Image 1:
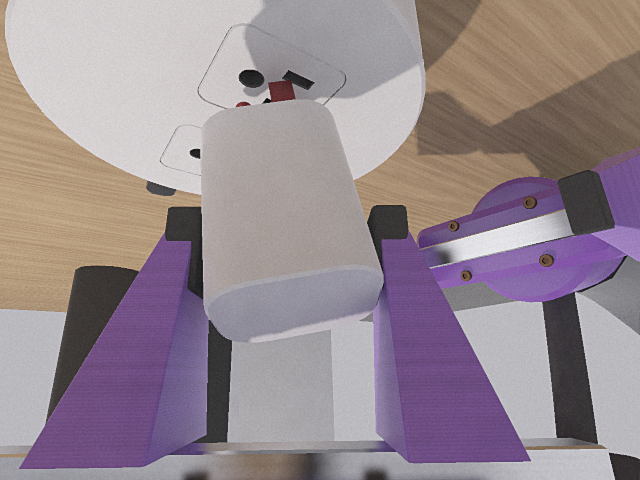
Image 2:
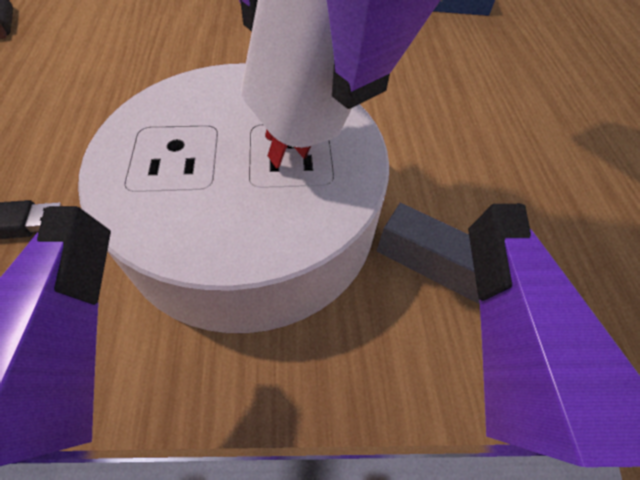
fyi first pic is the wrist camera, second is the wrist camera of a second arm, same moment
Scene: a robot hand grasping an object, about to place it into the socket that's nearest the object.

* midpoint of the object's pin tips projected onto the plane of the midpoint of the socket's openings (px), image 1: [264, 96]
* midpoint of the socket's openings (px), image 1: [270, 87]
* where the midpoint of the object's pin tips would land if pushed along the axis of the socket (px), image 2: [279, 153]

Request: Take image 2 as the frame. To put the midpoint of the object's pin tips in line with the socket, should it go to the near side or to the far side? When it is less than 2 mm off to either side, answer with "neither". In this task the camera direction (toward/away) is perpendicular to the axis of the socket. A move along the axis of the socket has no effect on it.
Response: neither
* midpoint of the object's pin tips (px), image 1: [264, 104]

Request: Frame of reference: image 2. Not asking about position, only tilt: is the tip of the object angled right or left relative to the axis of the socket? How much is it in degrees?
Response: left, 17°

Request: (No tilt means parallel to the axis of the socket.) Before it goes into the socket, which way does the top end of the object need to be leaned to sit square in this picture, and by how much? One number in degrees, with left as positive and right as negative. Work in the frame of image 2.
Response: 17°
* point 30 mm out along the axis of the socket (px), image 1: [268, 183]

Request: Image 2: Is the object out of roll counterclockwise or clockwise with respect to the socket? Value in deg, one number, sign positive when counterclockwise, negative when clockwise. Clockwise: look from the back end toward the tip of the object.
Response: 34

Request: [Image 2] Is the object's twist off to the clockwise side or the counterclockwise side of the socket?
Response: counterclockwise
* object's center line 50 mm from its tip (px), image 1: [288, 251]
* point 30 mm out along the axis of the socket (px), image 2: [288, 85]
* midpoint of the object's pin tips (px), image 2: [279, 148]
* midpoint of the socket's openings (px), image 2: [290, 153]

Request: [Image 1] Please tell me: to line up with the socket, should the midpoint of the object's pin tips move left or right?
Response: right
